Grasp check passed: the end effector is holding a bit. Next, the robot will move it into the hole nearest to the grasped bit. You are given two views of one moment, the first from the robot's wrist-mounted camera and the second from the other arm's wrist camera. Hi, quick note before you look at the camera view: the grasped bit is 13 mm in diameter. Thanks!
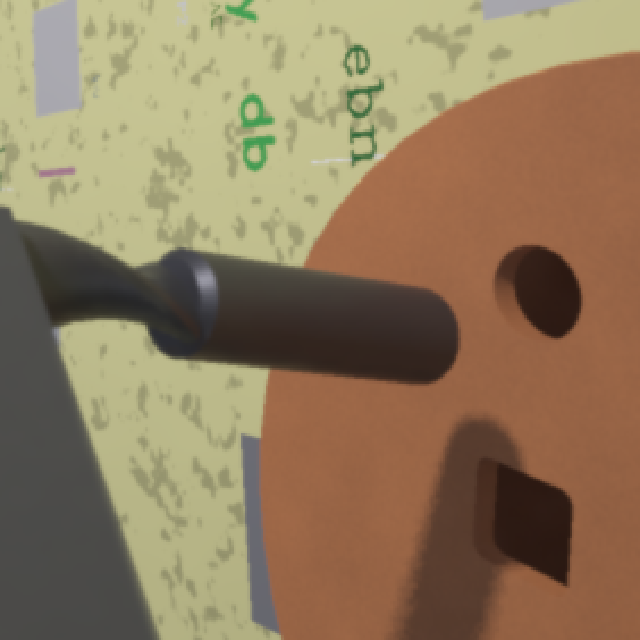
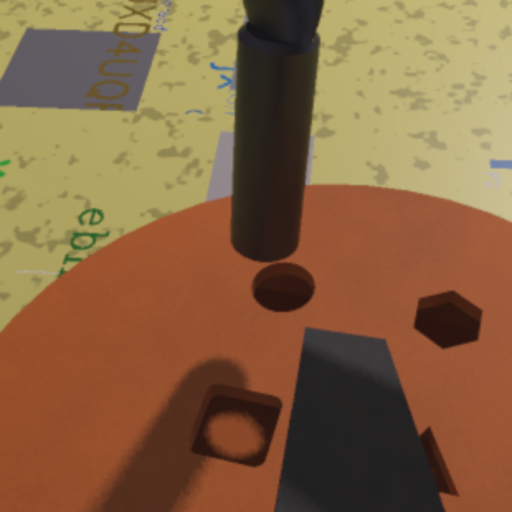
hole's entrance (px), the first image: (535, 292)
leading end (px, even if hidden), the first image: (422, 336)
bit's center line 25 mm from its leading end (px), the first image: (287, 317)
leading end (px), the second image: (264, 244)
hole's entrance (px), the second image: (283, 286)
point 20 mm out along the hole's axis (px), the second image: (279, 222)
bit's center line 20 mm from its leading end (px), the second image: (270, 156)
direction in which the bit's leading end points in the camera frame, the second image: [-0.09, 0.76, 0.65]
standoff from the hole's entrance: 19.2 mm
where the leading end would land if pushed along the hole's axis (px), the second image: (269, 305)
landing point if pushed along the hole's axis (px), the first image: (523, 328)
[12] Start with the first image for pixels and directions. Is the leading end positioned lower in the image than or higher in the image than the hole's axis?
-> lower
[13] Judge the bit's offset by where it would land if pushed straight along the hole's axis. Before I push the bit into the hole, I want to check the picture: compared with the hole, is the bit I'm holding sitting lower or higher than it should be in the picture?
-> lower
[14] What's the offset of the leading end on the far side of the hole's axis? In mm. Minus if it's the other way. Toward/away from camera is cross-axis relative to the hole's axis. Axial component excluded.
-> +3.1
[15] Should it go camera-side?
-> Yes.
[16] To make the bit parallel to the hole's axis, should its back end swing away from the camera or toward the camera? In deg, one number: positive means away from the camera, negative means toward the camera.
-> +6.2
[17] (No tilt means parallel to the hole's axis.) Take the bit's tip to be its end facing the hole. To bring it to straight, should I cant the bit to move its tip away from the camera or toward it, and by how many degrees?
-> Tip toward the camera, 6.2°
